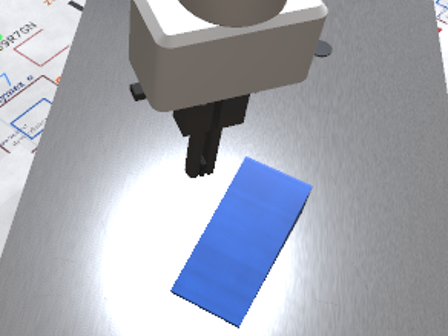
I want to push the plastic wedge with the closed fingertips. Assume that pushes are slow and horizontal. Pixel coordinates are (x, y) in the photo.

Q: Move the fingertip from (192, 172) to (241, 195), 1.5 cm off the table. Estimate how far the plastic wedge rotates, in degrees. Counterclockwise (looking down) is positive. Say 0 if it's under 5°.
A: -14
